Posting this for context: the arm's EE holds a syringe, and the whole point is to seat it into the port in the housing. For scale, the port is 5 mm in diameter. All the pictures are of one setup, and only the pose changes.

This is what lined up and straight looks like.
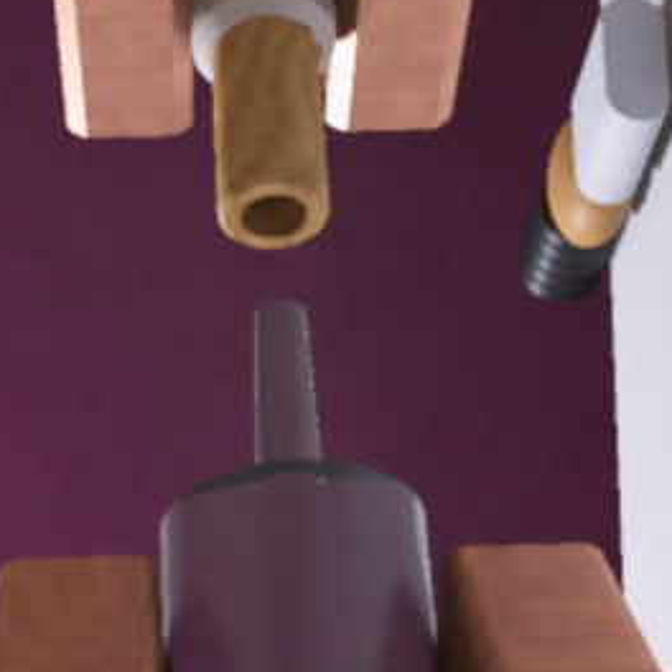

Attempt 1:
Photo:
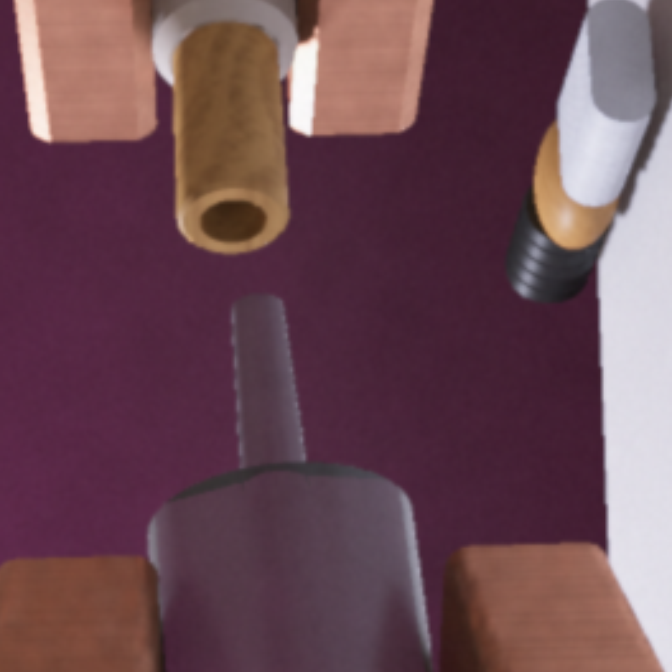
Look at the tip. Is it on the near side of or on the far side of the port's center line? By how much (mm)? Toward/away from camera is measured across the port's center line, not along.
Near side, 0.9 mm
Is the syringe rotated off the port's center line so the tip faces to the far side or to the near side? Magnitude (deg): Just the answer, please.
Near side, 2°

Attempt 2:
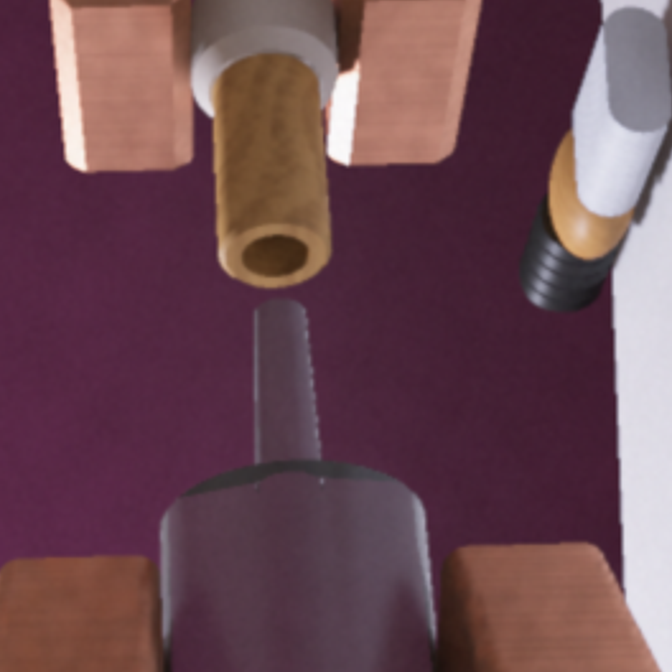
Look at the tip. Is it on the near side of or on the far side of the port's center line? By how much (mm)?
0.0 mm
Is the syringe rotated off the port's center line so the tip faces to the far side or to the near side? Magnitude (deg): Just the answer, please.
0°

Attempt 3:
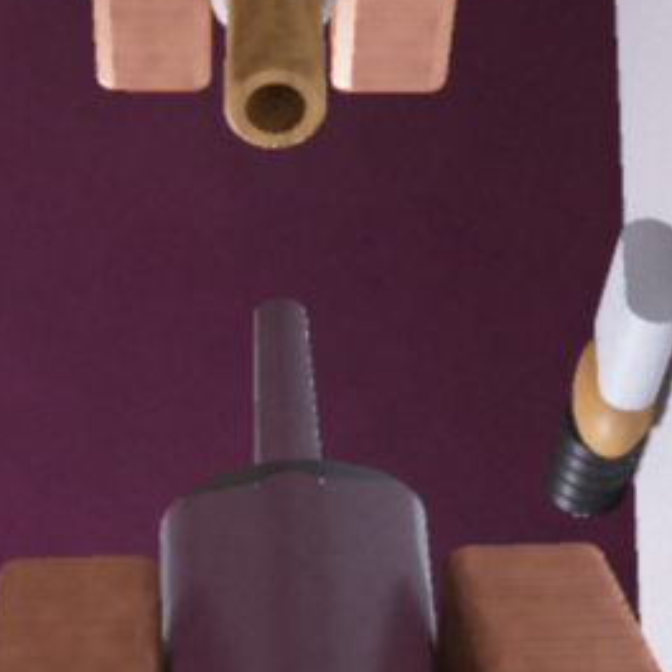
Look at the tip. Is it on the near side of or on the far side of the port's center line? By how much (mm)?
Near side, 1.9 mm
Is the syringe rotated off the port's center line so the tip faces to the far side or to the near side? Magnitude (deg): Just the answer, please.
Near side, 11°

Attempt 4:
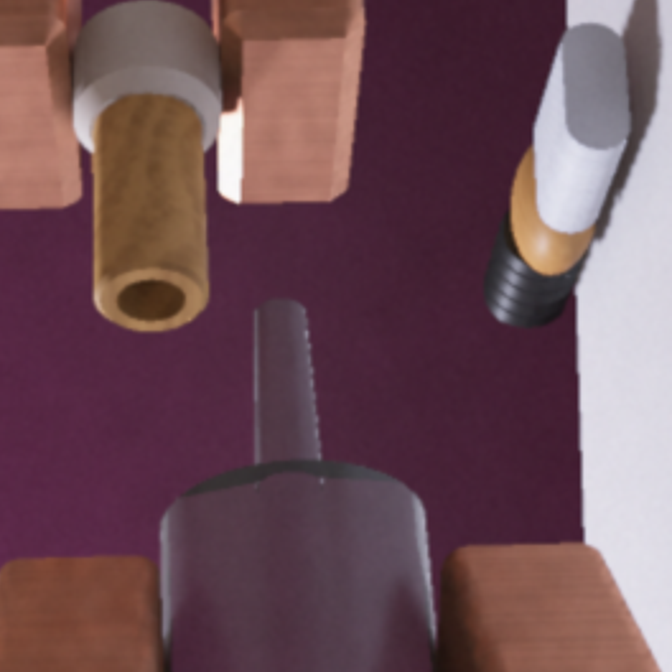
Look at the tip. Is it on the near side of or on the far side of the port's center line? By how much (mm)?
Far side, 0.7 mm
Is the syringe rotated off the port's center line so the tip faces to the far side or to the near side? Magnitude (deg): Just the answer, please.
0°

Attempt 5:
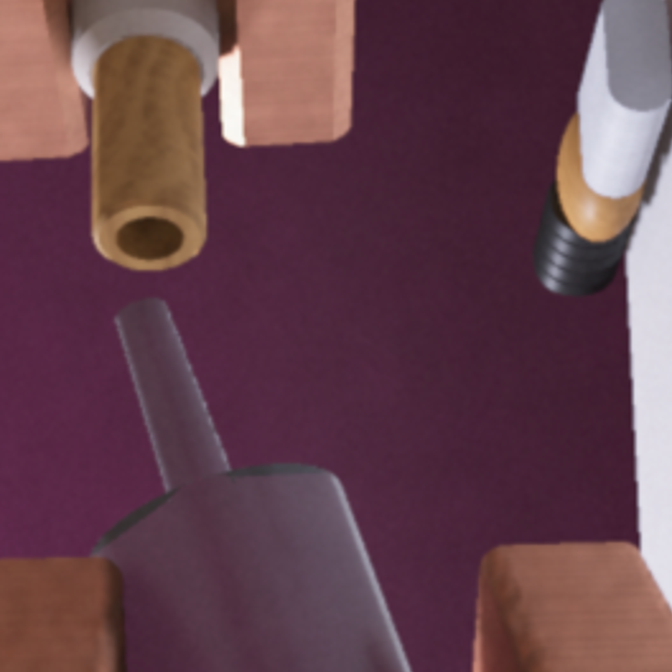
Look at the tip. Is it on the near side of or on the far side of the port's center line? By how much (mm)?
Near side, 1.4 mm
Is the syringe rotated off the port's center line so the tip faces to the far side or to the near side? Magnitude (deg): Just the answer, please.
Near side, 5°

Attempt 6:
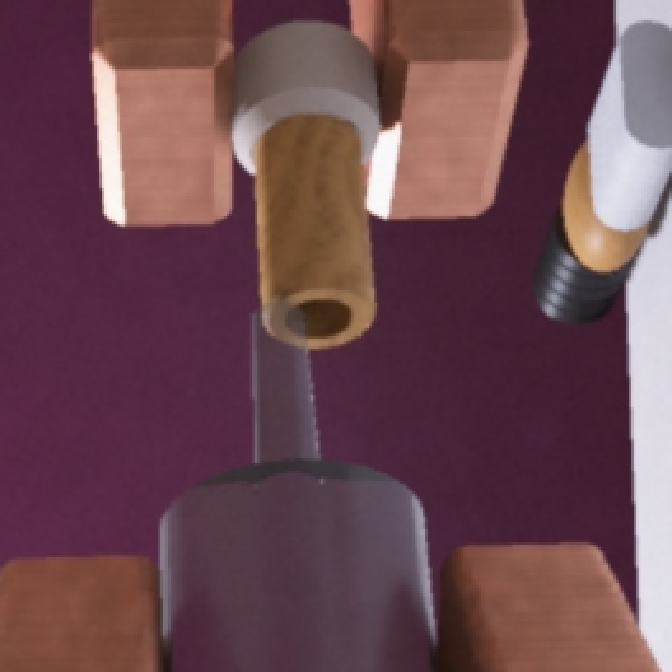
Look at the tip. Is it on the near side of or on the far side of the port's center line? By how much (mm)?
Near side, 1.8 mm
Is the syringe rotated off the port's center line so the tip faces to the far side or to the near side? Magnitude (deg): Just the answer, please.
Far side, 1°

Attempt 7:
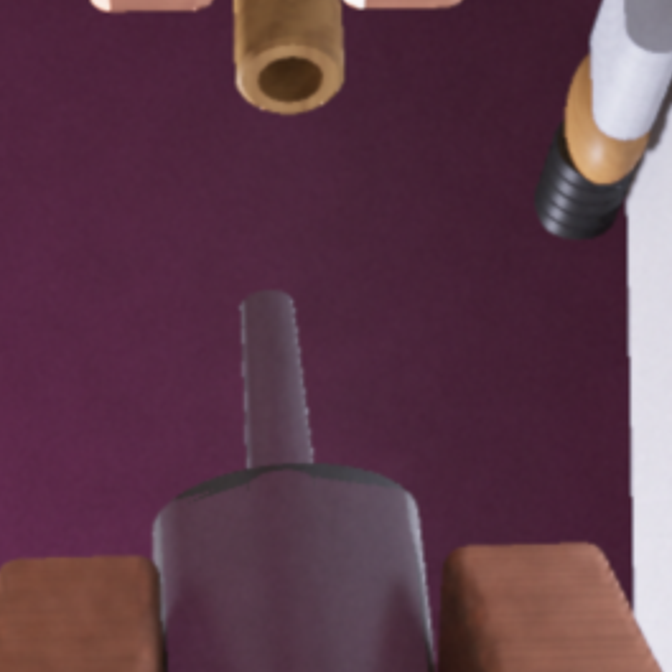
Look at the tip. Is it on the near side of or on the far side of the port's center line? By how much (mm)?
Near side, 0.8 mm
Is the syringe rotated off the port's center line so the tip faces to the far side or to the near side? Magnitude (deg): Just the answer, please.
Near side, 2°
